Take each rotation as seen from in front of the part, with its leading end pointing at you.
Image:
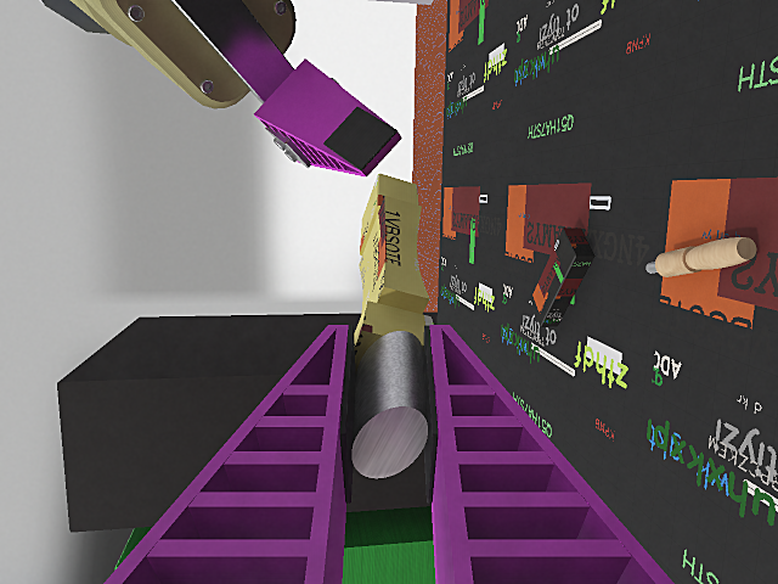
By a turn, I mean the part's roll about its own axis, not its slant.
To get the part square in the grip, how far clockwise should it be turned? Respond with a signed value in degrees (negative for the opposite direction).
+18
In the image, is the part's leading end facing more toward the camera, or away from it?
away
